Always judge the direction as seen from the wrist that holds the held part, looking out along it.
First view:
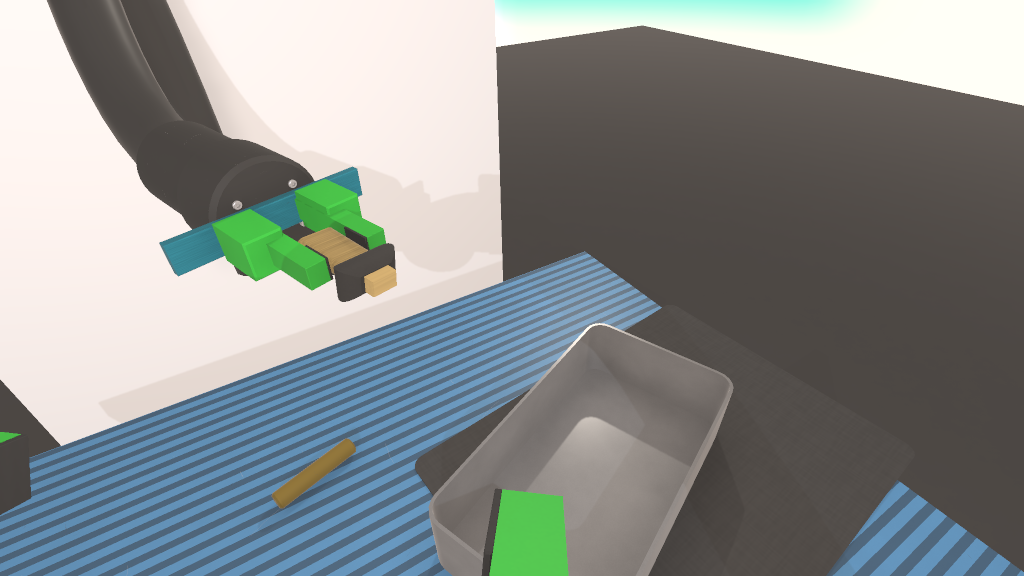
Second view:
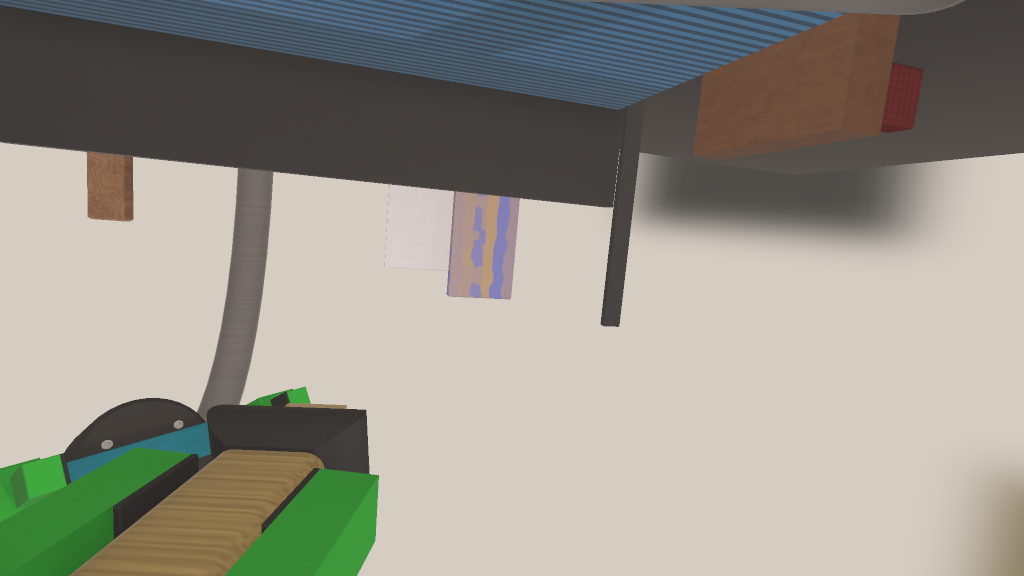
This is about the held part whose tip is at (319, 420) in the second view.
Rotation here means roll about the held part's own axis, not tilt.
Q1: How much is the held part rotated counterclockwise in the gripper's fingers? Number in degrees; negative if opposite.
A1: 4
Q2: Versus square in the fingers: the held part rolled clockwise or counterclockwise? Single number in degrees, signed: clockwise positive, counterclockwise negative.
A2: -4
